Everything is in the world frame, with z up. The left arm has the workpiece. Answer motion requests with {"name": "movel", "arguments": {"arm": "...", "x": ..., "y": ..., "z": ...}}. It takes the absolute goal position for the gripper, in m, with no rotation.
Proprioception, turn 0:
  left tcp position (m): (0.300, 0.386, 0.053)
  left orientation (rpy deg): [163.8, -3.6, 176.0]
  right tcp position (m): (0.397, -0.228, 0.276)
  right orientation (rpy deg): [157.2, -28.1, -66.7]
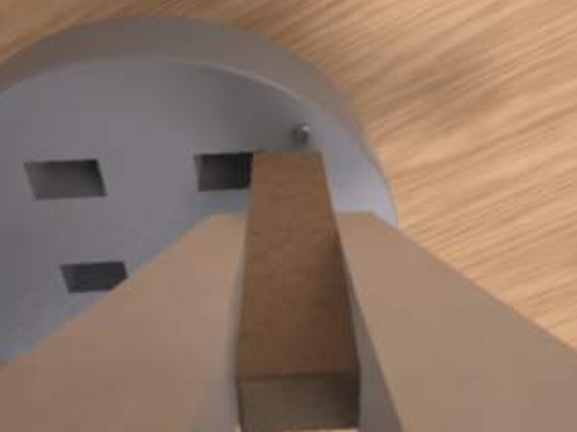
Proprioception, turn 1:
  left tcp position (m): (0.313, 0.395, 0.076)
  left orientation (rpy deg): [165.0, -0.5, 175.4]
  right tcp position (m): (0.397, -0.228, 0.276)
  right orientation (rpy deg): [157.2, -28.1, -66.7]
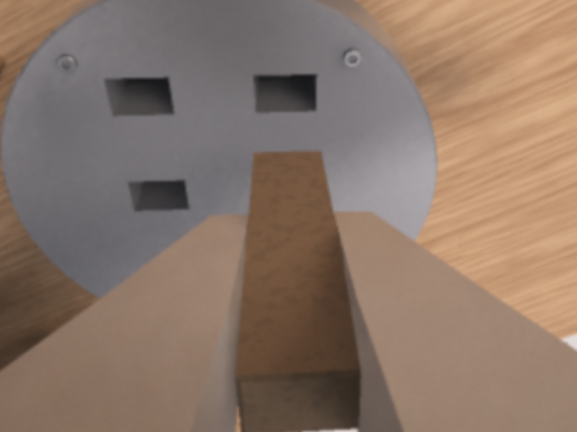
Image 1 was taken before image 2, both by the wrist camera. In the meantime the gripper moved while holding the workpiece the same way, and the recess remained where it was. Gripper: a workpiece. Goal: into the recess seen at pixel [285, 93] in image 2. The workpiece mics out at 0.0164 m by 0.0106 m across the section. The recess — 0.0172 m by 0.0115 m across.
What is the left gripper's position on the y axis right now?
0.395 m

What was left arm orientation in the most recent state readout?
[165.0, -0.5, 175.4]

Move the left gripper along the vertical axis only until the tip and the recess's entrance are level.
{"name": "movel", "arguments": {"arm": "left", "x": 0.313, "y": 0.395, "z": 0.051}}
